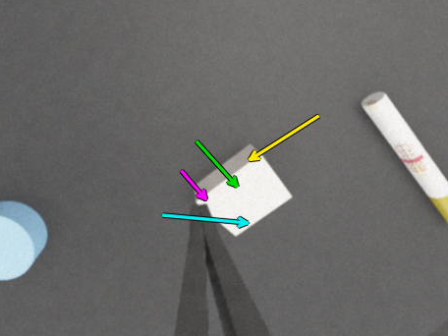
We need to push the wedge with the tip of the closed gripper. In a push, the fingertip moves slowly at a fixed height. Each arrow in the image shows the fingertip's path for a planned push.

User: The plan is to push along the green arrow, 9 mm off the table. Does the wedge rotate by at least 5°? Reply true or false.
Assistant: false
